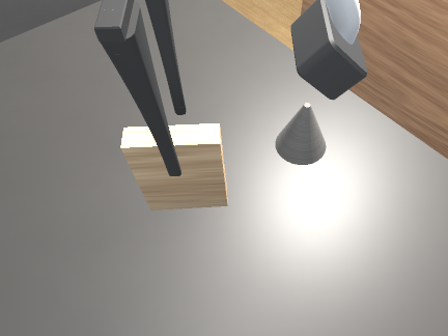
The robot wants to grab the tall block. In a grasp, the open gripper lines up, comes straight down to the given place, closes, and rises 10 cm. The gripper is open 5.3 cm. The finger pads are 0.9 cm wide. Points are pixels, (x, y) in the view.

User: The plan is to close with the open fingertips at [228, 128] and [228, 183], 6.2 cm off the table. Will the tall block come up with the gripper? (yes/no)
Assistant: no
